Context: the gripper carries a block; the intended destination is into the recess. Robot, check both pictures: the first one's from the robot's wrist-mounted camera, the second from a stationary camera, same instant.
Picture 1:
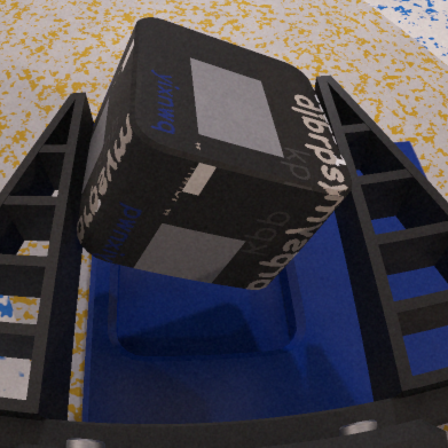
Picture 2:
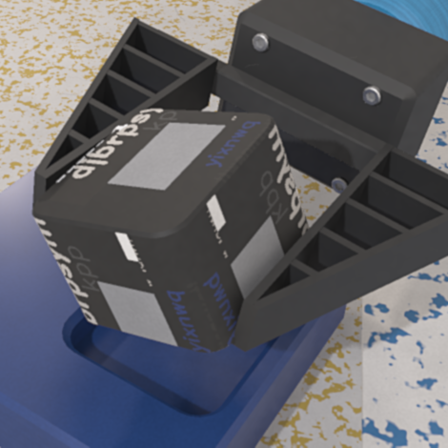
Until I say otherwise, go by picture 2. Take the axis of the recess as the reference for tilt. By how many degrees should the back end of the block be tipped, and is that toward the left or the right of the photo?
21°, toward the right.
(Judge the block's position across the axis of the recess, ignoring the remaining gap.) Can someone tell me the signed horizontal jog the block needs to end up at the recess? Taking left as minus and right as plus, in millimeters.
-4 mm
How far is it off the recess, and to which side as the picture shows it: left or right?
4 mm to the right
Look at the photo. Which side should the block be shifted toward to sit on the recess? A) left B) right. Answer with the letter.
A
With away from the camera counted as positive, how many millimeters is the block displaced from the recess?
-9 mm
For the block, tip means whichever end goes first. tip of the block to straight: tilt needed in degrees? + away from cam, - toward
+6°
